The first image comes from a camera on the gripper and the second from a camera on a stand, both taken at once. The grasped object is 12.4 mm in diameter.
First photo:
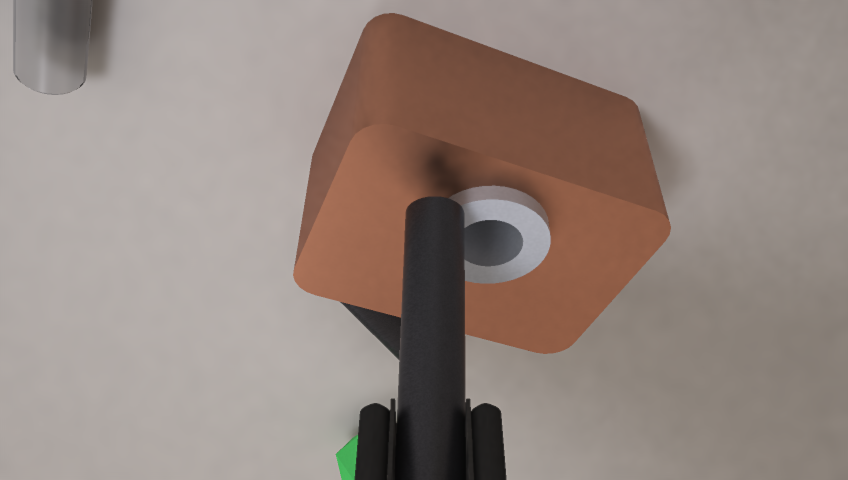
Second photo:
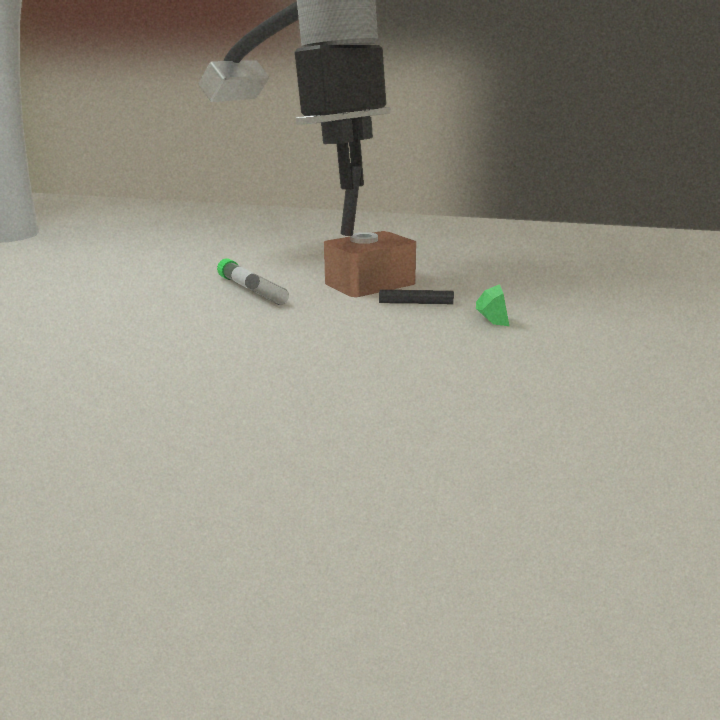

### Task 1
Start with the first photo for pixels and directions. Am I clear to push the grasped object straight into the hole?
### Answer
Not yet. Swing the grasped object's rear end 9° toward the viewer, pivoting on its tip. Shift the grasped object 11.7 mm to the right and 12.5 mm away from the viewer. Then guide it straight in.
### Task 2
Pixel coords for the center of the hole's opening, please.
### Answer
(489, 243)
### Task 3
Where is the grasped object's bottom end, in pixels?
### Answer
(434, 214)
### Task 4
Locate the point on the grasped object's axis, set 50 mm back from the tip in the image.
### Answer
(431, 442)
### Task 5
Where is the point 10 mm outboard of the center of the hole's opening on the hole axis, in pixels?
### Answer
(491, 277)
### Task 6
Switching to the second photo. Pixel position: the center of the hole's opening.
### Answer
(364, 235)
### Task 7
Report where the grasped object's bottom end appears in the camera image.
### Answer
(346, 233)
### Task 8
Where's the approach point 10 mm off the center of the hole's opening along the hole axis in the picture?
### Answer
(364, 225)
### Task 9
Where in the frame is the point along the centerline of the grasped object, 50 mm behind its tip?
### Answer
(352, 182)
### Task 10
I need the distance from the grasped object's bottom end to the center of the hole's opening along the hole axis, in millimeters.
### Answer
2.8 mm
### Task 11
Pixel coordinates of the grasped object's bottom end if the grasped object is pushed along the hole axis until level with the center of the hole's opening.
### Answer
(346, 236)
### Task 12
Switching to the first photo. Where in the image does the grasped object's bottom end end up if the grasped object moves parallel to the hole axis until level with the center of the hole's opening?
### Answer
(434, 204)
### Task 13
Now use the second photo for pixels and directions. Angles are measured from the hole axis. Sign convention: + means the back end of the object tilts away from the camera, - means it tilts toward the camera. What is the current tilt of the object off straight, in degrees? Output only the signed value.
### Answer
-6
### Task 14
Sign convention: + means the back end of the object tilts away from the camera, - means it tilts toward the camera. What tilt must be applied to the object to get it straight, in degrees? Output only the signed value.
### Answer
+6
